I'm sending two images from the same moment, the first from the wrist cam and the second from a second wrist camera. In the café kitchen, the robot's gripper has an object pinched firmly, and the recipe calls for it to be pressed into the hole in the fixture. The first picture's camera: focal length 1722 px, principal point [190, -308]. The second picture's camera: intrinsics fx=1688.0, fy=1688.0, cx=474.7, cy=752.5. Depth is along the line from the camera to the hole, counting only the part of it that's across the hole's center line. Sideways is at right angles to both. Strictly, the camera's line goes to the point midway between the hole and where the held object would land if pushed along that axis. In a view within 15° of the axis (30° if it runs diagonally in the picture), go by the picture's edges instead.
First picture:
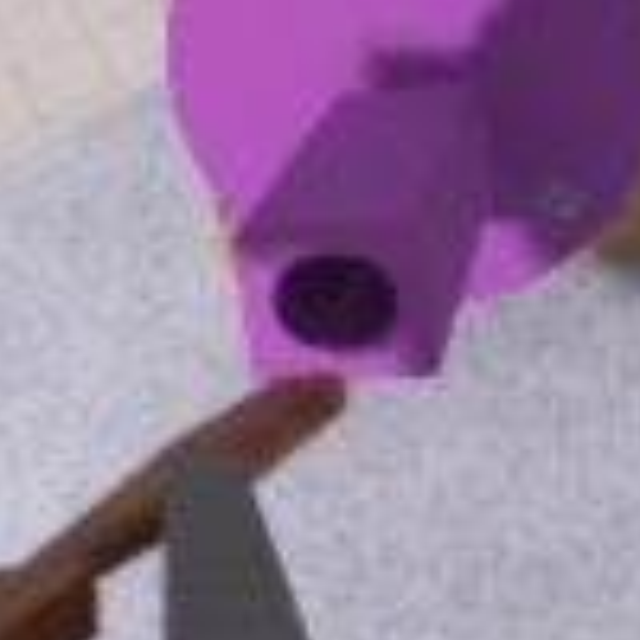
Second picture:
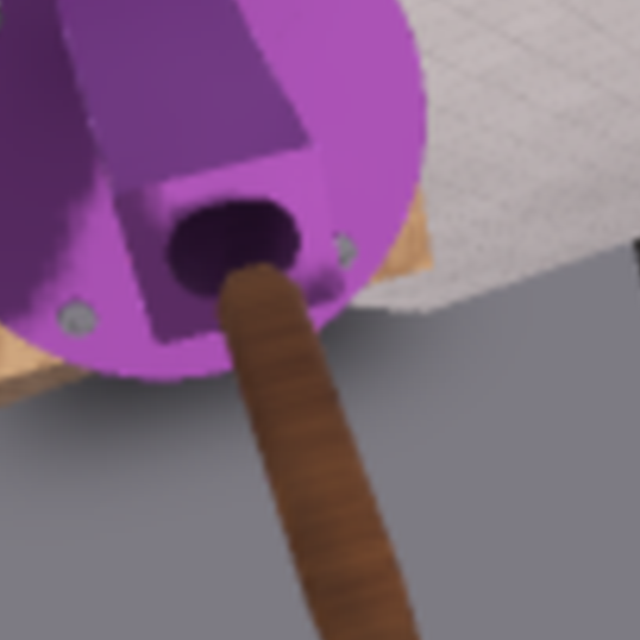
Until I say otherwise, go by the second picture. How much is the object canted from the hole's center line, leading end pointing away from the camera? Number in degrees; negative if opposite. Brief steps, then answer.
If it were straight, the object would be seen about 27° from end-on
It's seen about 41° from end-on
Its rear end leans 41 - 27 = 14° away from the camera, so its leading end points toward the camera
So: -14

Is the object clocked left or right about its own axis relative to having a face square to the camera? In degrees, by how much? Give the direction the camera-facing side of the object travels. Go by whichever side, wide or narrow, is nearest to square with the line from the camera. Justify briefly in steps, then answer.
Across its leading end, its midline runs from [225, 284] to [276, 271]
Square to the camera, that would run from [226, 286] to [276, 270]
So it's rolled about 4° right
So: right, 4°

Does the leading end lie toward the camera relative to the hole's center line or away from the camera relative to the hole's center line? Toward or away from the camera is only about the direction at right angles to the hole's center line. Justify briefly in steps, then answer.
The second picture: leading end at [251, 278], hole at [234, 248]
The first picture: leading end at [314, 391], hole at [334, 302]
Let g be the gap along the axis, d the offset away from the second picture's camera, and s the offset to the right in the second picture
s ≈ 0.5 mm
In the second picture it looks 3.4 mm out along the axis: 0.44 g + 0.9 d = 3.4
In the first picture it looks 9.3 mm out along the axis: 0.39 g - 0.67 d + 0.63 s = 9.3
Solving: g = 16.0 mm, d = -4.1 mm
So: toward

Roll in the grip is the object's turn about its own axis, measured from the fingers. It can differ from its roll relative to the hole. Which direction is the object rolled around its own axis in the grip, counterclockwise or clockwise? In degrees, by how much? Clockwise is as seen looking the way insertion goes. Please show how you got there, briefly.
Across its leading end, its midline runs from [225, 284] to [276, 271]
Square in the fingers, that would run from [225, 283] to [276, 273]
So it's rolled about 5° counterclockwise
So: counterclockwise, 5°
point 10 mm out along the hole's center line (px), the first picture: [318, 333]
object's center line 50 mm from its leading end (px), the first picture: [186, 482]
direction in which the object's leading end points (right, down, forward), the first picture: [0.28, 0.23, 0.93]
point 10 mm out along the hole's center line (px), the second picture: [250, 287]
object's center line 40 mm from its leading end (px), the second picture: [345, 561]
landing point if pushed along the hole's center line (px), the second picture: [224, 214]
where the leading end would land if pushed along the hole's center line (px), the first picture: [340, 336]

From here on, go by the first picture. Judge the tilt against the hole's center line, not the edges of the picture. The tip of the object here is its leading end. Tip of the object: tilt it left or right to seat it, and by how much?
Left by 7°

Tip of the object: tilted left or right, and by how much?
Right by 7°
